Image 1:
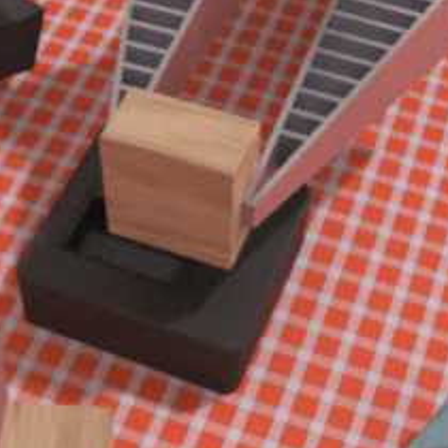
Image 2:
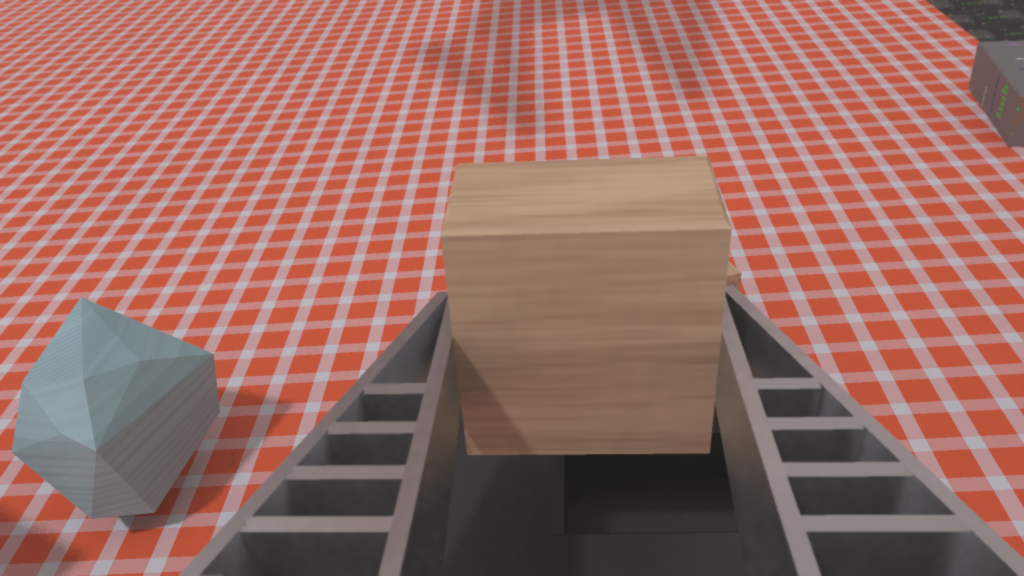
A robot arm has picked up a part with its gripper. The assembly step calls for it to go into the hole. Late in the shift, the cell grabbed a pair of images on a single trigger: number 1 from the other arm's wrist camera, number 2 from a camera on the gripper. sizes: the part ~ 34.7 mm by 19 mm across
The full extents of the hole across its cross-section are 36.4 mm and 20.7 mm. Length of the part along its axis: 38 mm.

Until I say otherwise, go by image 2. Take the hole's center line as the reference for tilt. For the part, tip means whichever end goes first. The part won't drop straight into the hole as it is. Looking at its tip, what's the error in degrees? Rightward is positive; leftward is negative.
-2°

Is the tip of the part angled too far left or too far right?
Too far left

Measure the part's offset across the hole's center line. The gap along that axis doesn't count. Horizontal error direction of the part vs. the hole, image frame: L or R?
L

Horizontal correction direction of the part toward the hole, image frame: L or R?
R
